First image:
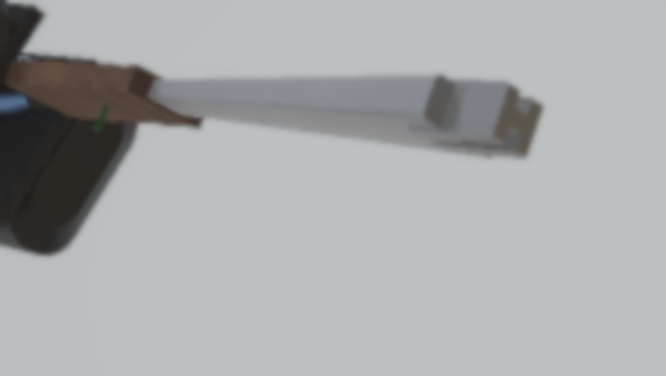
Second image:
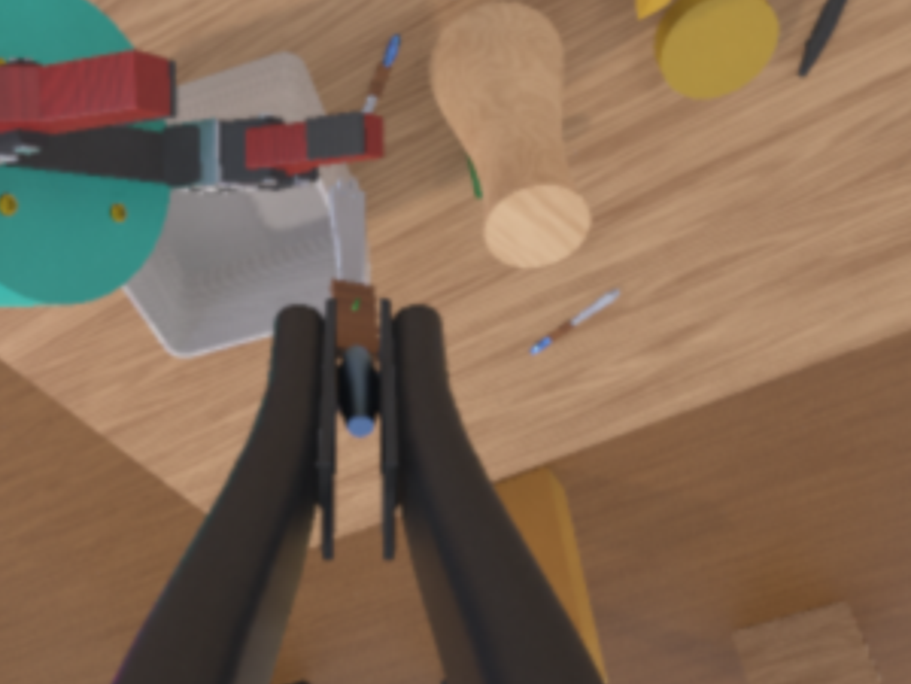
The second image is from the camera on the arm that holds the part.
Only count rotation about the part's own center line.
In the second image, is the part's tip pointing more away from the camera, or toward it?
away
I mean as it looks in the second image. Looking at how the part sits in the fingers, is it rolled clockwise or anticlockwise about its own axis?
clockwise
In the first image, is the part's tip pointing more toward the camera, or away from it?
toward
